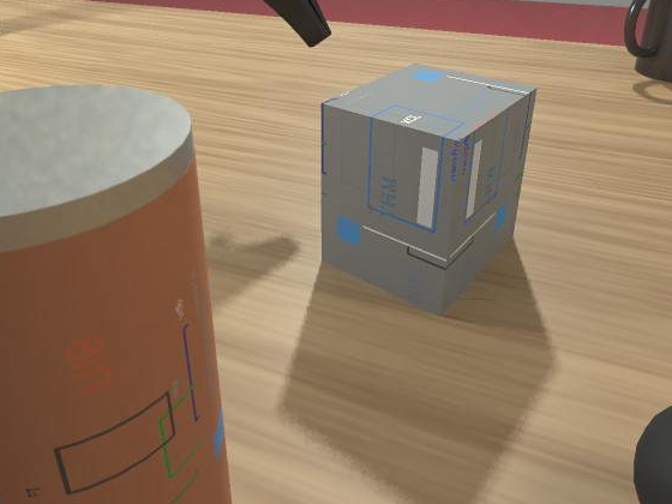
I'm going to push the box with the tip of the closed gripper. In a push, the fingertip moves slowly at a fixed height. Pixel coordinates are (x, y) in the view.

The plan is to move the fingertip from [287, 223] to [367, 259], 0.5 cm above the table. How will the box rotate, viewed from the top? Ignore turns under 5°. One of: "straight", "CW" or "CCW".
CCW
